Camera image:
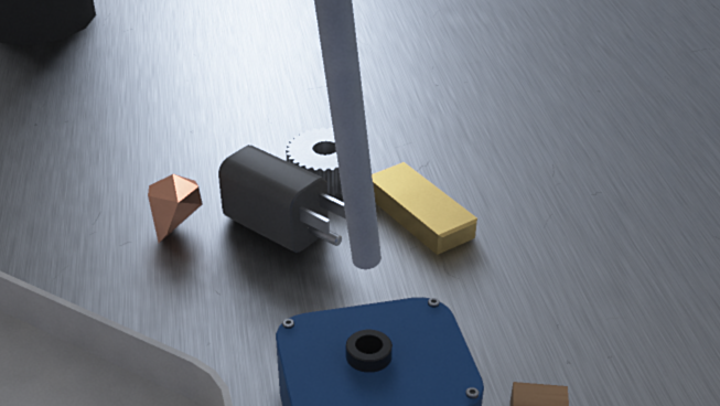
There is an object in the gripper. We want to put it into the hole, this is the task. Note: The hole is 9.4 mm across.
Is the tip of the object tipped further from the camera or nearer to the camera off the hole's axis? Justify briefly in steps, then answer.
If it were straight, the object would be seen about 51° from end-on
It's seen about 43° from end-on
Its rear end leans 51 - 43 = 8° nearer to the camera, so its tip points further from the camera
Answer: Further
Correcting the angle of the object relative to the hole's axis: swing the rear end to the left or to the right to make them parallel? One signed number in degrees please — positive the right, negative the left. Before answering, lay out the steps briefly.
Tip at (366, 258)
50 mm back along its center line: (350, 132)
If it were straight, that would be at (368, 116)
The difference has a component of 17.8 px to the left
At about 3.68 px/mm, that's 17.8 / 3.68 = 4.8 mm
Its rear end leans asin(4.8 / 50) = 6° that way, so its tip points to the right
Answer: 6
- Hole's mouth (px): (369, 344)
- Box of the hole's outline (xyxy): [355, 334, 382, 354]
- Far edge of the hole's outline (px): (369, 334)
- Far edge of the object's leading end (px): (366, 248)
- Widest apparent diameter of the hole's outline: 28 px
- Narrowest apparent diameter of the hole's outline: 19 px
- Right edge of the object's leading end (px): (381, 257)
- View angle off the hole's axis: 46°
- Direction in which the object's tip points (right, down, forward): [0.15, 0.64, 0.75]
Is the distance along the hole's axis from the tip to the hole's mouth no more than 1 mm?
No
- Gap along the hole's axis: 36.4 mm
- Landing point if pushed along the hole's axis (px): (365, 343)
